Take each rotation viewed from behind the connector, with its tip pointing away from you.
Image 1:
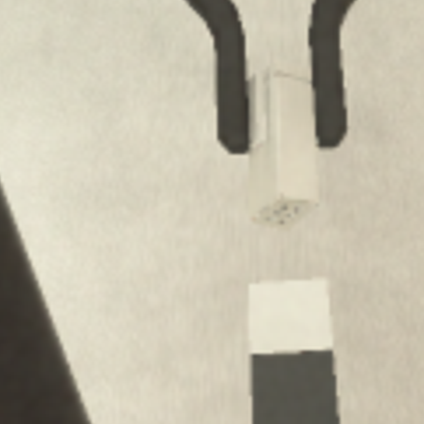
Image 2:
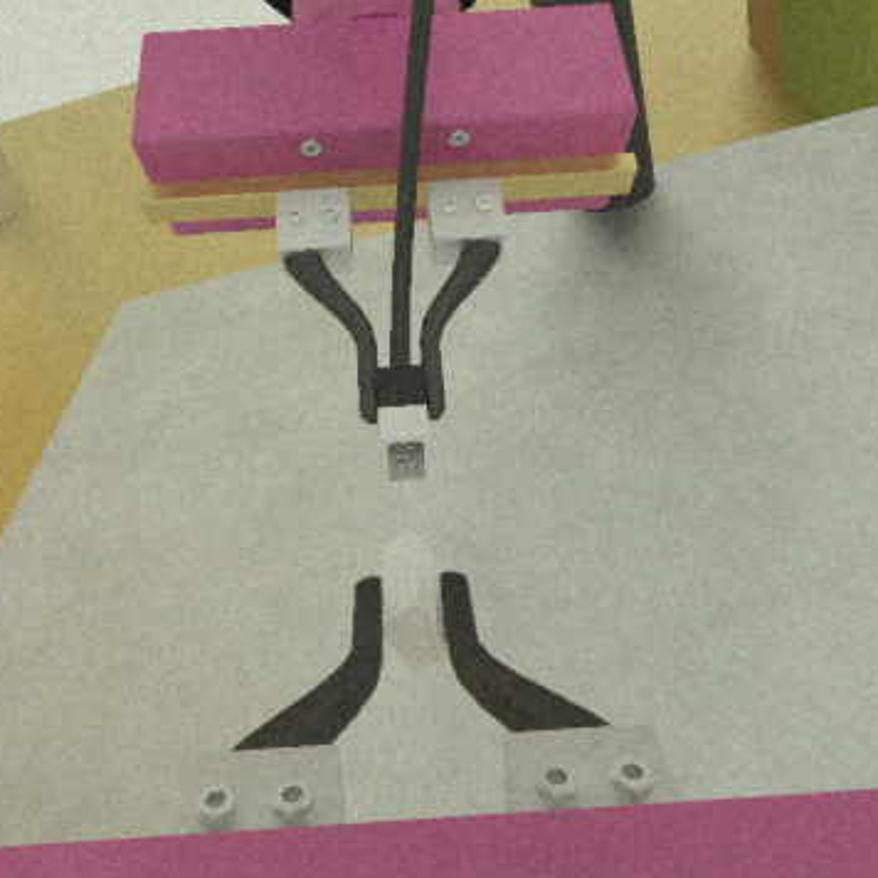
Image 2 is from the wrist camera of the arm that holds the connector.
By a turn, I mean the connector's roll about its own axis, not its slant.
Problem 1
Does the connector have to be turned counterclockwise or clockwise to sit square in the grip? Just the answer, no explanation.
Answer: clockwise

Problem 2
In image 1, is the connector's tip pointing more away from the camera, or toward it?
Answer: toward

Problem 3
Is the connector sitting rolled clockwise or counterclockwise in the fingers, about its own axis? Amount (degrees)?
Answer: counterclockwise, 31 degrees
